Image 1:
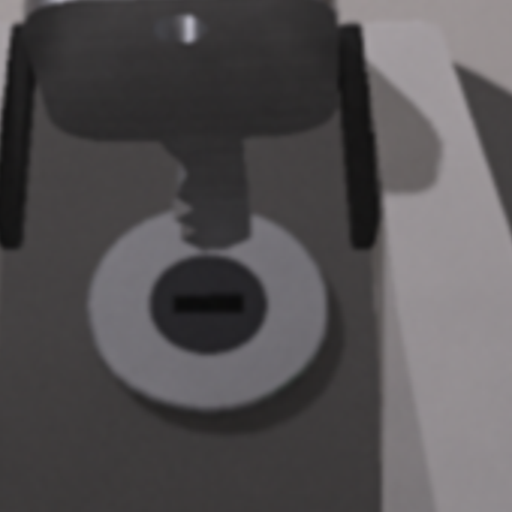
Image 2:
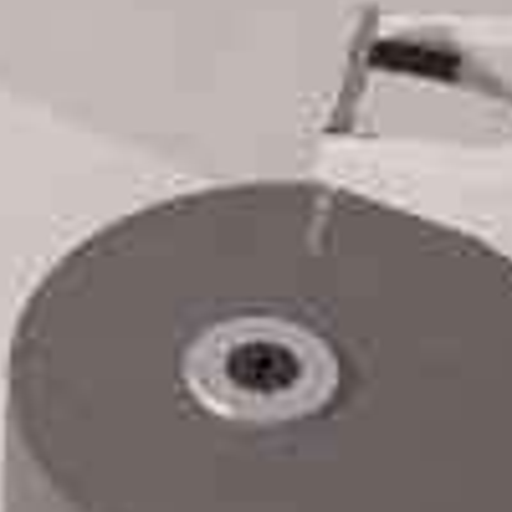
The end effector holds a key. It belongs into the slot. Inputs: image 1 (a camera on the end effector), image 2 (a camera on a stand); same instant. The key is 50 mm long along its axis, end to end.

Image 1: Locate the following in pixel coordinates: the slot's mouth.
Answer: (208, 303)
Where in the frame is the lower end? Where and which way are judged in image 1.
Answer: (213, 240)
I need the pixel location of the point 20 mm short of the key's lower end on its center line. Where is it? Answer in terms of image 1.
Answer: (200, 157)
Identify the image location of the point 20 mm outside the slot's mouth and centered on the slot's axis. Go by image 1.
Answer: (210, 225)
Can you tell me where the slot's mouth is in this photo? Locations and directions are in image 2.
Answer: (262, 367)
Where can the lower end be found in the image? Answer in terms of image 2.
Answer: (310, 254)
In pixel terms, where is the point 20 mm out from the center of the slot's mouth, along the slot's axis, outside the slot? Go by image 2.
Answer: (272, 282)
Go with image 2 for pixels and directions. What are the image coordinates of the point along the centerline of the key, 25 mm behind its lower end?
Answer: (336, 151)
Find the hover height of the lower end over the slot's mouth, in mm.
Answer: 27.7
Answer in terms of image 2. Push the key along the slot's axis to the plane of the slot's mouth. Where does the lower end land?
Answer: (296, 372)
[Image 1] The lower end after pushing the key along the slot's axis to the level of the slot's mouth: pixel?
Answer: (210, 349)
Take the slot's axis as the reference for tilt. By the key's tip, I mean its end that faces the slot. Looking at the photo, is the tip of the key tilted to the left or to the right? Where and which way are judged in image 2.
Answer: To the left.
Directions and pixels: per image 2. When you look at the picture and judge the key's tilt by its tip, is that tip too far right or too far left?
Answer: The tip is too far left.
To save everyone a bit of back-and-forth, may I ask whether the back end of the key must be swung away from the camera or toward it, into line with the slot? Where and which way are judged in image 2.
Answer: Away
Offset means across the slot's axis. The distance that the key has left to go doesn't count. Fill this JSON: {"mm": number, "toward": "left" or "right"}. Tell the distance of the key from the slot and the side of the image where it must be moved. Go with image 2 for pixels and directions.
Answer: {"mm": 6.1, "toward": "left"}
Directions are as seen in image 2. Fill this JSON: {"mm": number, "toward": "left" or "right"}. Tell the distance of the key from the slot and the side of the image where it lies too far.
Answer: {"mm": 6.1, "toward": "right"}
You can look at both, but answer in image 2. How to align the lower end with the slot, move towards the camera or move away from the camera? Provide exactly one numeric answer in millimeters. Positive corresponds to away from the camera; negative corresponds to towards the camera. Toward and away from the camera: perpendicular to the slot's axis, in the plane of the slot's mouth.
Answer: 0.5
